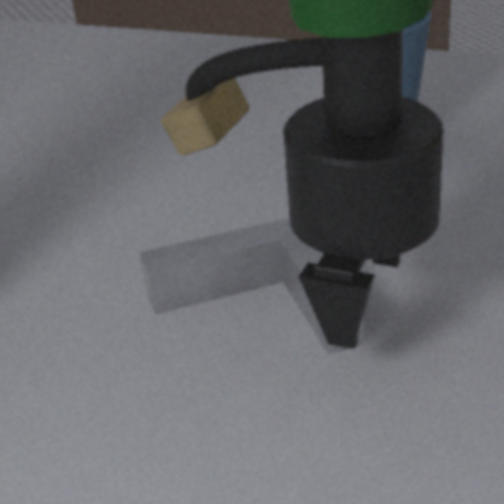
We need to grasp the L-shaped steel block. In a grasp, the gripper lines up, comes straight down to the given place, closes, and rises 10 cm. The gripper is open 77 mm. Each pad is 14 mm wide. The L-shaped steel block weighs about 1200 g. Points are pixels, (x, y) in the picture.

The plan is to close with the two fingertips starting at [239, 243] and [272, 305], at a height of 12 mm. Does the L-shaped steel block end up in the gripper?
Yes
